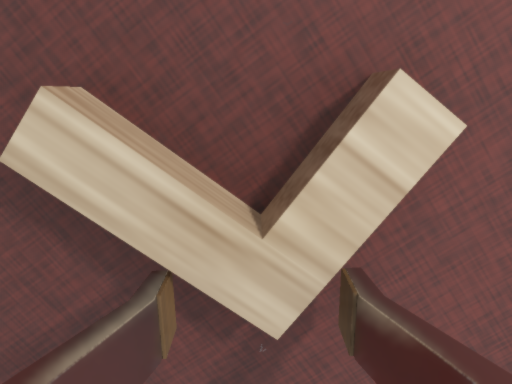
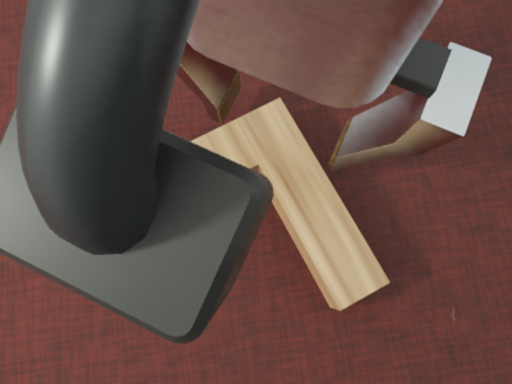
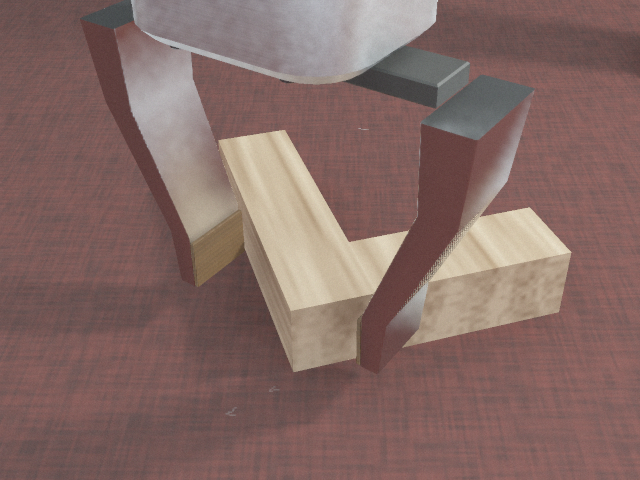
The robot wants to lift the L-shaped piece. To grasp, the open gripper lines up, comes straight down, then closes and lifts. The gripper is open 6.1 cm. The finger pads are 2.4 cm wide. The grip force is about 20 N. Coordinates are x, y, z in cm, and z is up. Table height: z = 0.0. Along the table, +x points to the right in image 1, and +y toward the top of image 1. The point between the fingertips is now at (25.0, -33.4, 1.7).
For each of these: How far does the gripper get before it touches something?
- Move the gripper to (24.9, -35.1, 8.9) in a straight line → All the way
